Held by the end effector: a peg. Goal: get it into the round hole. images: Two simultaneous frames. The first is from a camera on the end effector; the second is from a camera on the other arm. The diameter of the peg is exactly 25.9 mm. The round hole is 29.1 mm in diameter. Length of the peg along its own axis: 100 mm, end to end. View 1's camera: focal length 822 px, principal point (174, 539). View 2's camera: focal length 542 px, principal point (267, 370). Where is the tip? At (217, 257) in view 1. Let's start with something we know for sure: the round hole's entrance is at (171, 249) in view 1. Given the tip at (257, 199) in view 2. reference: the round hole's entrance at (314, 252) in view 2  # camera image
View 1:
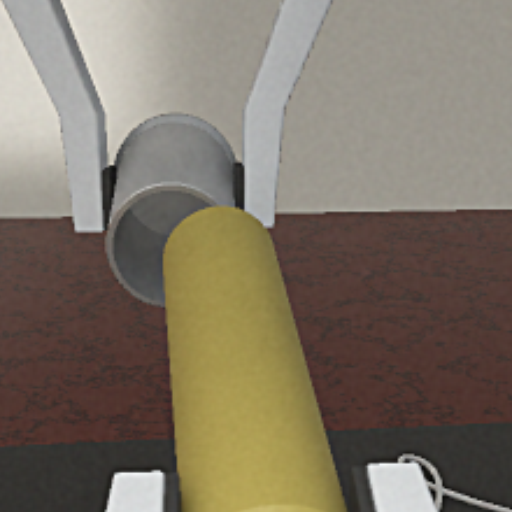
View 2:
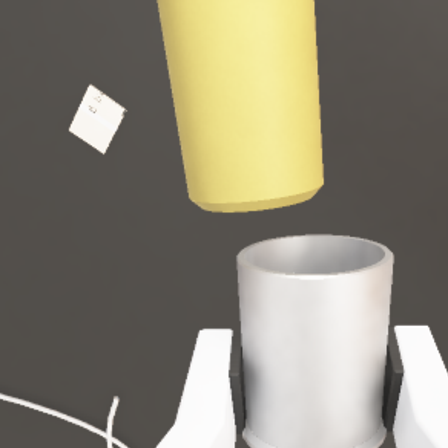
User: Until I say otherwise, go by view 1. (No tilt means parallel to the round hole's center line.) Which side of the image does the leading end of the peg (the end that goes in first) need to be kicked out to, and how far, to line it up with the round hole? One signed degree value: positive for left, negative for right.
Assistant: -4°
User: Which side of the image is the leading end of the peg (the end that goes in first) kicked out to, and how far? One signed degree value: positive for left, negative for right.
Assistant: 4°
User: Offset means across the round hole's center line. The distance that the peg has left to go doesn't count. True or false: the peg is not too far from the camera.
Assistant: True
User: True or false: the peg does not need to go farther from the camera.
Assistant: False
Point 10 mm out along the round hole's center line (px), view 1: (170, 269)
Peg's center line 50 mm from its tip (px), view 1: (239, 381)
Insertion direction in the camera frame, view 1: [0.02, -0.71, 0.70]
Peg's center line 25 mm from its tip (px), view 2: (241, 52)
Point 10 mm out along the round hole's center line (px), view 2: (314, 203)
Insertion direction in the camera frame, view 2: [0.03, 0.89, 0.46]
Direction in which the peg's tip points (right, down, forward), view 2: [0.10, 0.89, 0.45]
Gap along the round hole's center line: 11.7 mm
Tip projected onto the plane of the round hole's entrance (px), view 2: (259, 259)
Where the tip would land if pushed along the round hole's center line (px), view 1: (217, 234)
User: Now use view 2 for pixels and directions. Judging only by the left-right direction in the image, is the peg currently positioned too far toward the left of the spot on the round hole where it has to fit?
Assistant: Yes
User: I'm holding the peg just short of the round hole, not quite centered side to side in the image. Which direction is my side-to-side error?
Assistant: Leftward.
